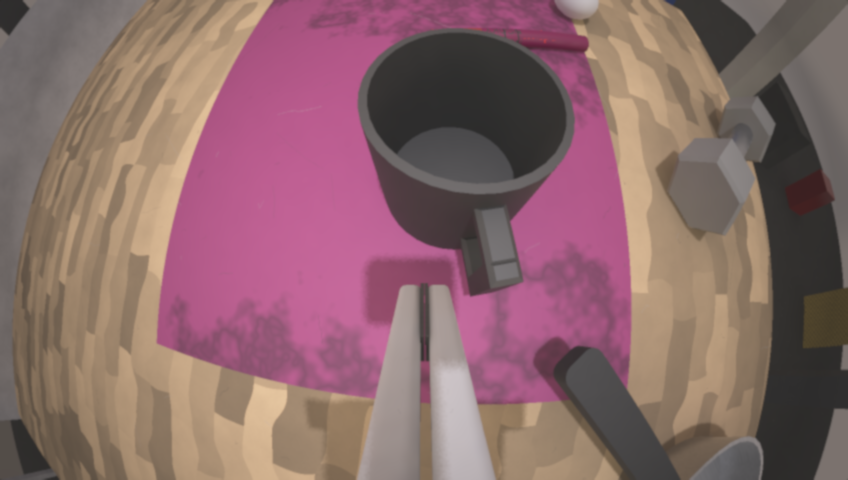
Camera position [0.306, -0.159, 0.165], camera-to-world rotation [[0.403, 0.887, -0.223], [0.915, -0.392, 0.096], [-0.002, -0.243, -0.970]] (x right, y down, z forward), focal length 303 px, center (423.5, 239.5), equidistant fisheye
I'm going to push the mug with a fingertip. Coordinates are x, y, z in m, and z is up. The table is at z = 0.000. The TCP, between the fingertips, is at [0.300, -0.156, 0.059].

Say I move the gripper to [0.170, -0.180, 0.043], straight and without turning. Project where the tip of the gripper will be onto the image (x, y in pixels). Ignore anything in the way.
[293, 95]

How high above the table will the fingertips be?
0.043 m

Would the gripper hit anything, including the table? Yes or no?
No

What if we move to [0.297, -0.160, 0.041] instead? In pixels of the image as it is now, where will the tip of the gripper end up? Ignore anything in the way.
[414, 295]

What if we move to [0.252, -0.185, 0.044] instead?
[319, 221]
